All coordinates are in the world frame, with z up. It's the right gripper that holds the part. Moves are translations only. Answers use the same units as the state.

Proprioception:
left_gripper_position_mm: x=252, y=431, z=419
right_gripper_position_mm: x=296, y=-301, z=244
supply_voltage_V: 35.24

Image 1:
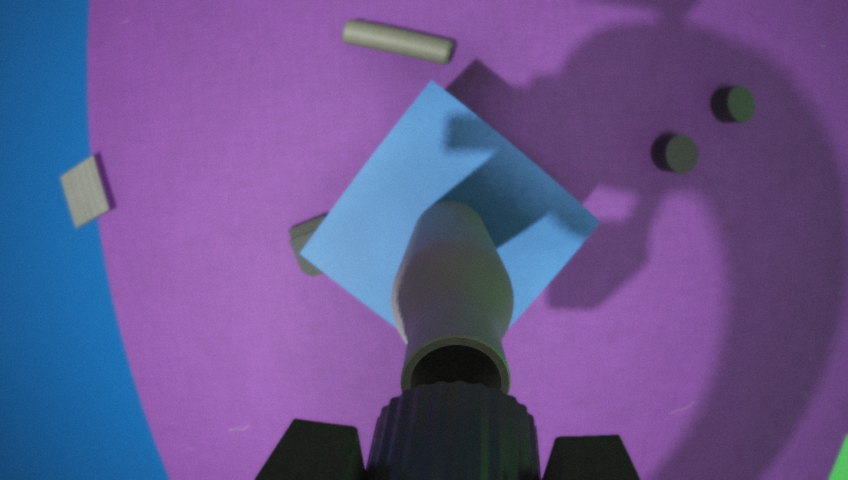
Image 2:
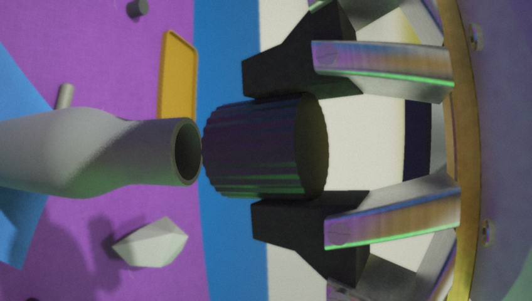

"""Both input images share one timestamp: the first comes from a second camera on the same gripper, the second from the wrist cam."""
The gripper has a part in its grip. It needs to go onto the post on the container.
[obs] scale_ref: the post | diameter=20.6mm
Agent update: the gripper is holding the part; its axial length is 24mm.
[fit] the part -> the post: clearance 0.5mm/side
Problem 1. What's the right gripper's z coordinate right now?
244 mm
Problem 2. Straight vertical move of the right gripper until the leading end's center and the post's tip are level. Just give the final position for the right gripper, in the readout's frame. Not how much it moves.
x=296, y=-301, z=230
